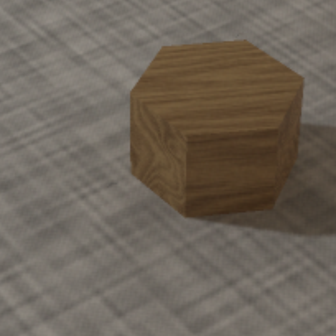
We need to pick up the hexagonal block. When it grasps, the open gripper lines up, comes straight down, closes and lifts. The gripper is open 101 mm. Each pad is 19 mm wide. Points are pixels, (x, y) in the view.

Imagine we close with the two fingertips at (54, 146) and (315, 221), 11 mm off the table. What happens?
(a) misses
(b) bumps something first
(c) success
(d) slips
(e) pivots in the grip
d
